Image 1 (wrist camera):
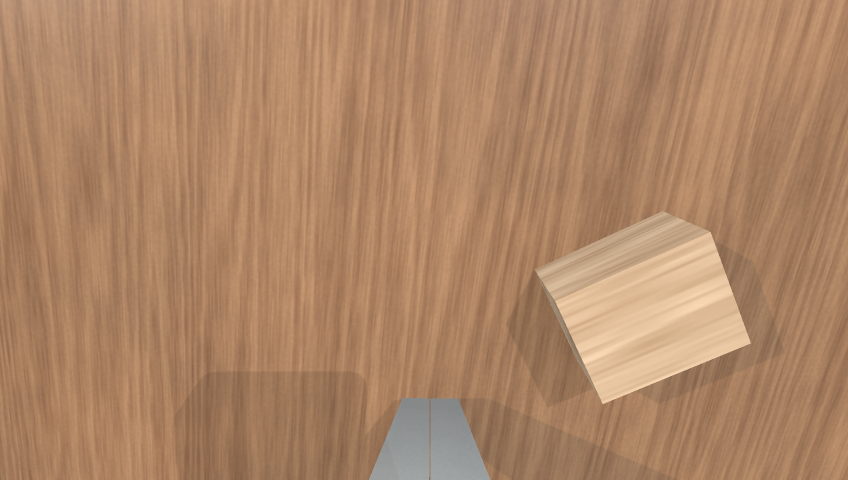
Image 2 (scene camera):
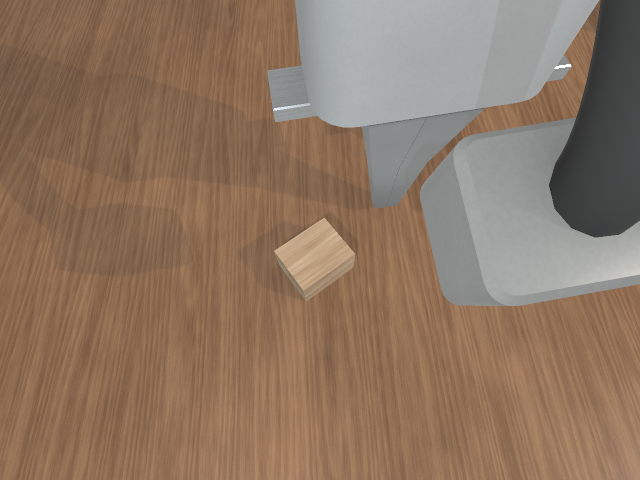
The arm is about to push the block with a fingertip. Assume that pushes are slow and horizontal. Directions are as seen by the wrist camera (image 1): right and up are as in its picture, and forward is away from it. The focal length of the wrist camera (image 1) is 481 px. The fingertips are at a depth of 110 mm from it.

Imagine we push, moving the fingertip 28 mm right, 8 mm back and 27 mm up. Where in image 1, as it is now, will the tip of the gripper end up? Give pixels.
(562, 296)

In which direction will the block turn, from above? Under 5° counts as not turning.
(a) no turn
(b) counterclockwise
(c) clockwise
c
